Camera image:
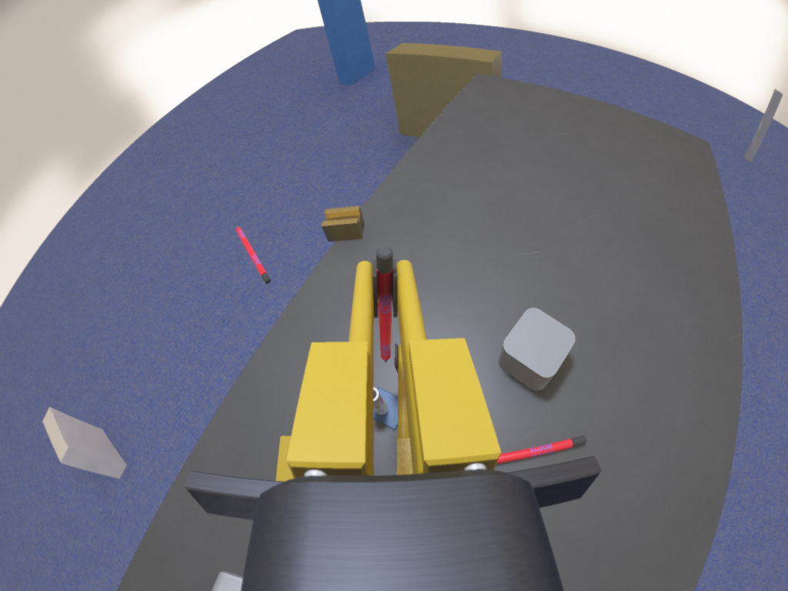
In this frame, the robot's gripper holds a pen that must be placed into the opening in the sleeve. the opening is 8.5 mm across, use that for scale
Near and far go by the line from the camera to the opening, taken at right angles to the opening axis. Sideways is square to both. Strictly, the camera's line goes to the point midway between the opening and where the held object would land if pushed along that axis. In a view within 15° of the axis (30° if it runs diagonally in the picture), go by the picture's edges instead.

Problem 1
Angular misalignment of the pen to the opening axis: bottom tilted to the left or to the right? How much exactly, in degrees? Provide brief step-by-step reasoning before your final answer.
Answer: Bottom at x=385, y=362
50 mm back along its center line: x=385, y=333
If it were straight, that would be at x=372, y=334
The difference has a component of 11.1 px to the right
At about 1.53 px/mm, that's 11.1 / 1.53 = 7.3 mm
Its top leans asin(7.3 / 50) = 8° that way, so its bottom points to the left
Answer: left, 8°
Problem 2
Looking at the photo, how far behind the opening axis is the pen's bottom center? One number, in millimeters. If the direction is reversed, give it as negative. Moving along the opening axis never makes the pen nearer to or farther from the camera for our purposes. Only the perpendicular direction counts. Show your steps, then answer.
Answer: Bottom at x=385, y=362, opening at x=371, y=394
Gap along the axis ≈ 1.4 mm
Pushed straight in, it lands at x=386, y=362
Its miss has a component of 19.9 px away from the viewer
Scale that way ≈ 1.2 px/mm
Offset = 19.9 / 1.2 = 16.6 mm
Answer: 16.6
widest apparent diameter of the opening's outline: 11 px
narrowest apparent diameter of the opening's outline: 10 px
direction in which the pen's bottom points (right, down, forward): [-0.02, 0.54, 0.84]
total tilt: 9°
